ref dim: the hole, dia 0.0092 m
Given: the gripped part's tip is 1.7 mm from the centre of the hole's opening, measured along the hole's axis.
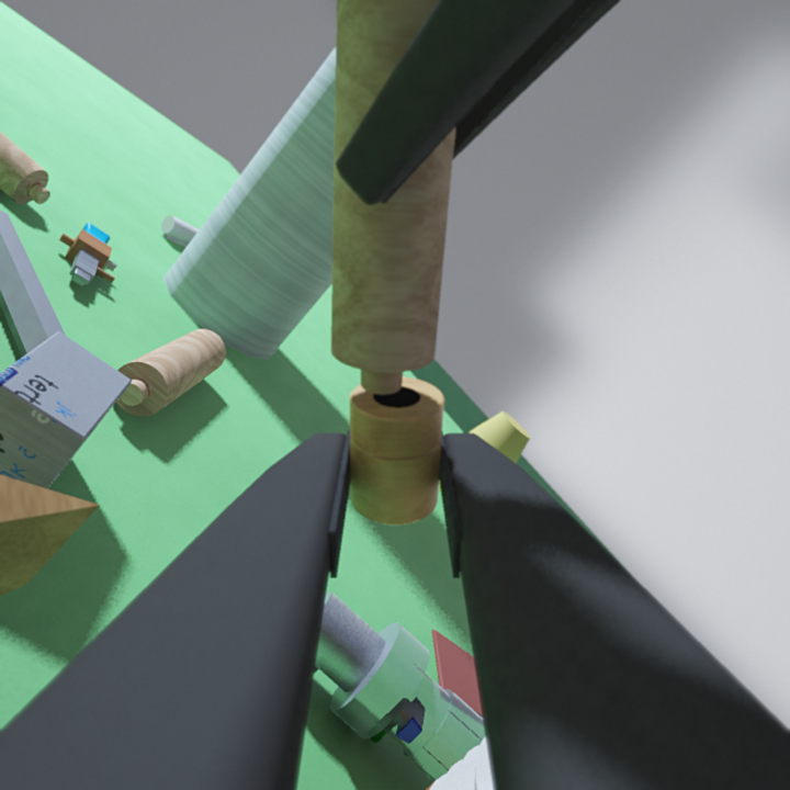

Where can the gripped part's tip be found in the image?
[381, 385]
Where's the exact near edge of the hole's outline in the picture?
[396, 408]
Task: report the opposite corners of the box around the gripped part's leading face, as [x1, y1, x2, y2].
[361, 377, 401, 394]
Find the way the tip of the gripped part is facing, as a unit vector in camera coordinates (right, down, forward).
[-0.06, 0.90, 0.44]
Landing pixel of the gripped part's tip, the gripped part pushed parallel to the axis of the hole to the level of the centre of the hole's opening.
[381, 393]
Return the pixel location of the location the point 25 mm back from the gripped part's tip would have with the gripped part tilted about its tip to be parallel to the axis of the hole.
[383, 256]
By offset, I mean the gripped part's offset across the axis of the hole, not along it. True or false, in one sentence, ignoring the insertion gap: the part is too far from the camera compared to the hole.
True, it is too far from the camera.
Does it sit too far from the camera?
Yes.
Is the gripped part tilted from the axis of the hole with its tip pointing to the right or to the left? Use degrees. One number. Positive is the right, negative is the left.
-2
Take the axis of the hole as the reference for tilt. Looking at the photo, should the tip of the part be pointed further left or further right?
It should be pointed further right.
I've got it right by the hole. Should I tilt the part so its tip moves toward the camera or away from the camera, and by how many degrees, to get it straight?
Tip away from the camera, 2°
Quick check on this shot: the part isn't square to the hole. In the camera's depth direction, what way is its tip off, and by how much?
Toward the camera, 2°
